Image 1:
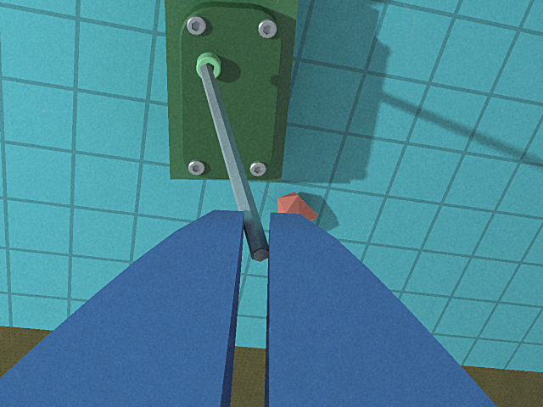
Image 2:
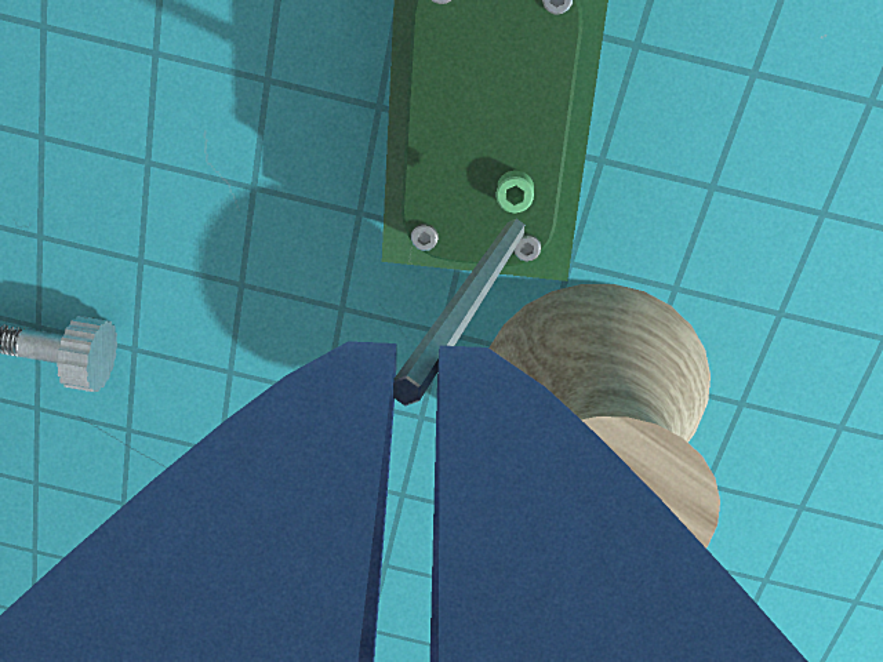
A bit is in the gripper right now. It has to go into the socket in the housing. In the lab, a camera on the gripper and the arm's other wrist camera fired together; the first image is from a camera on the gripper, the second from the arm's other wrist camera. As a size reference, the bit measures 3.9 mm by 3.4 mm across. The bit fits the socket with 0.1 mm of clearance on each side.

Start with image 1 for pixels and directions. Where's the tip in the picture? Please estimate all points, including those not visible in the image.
(205, 69)
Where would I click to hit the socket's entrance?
(208, 69)
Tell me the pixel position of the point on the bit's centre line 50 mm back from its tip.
(233, 163)
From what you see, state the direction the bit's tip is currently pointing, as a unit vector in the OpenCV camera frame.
[-0.22, -0.62, 0.76]
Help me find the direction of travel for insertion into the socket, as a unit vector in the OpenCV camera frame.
[-0.08, -0.55, 0.83]
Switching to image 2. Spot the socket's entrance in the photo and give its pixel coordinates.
(514, 195)
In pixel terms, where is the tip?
(515, 228)
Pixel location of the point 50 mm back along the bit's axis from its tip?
(461, 307)
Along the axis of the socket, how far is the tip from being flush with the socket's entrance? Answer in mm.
9.7 mm
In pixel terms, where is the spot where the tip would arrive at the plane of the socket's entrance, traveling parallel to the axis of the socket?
(516, 212)
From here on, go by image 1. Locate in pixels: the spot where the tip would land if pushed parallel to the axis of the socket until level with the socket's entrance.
(206, 58)
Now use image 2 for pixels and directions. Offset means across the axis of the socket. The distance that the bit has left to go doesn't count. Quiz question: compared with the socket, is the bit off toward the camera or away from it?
Away from it
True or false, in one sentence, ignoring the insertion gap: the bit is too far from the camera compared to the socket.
True, it is too far from the camera.
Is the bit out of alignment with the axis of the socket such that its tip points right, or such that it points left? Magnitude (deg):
Right, 8°
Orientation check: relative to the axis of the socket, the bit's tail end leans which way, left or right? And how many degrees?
Left, 8°
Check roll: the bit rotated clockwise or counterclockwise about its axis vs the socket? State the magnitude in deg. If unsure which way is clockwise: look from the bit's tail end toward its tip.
Counterclockwise, 1°
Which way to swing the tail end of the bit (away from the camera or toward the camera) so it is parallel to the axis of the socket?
Away
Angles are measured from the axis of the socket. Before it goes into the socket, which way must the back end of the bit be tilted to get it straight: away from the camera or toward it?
The back end must be tilted 5° away from the camera.
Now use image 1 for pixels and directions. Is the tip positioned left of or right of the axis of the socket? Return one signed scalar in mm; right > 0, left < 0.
-0.9
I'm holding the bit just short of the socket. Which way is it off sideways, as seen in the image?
Left.
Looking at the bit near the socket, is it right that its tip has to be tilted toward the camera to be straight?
No
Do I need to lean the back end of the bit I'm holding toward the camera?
Yes.
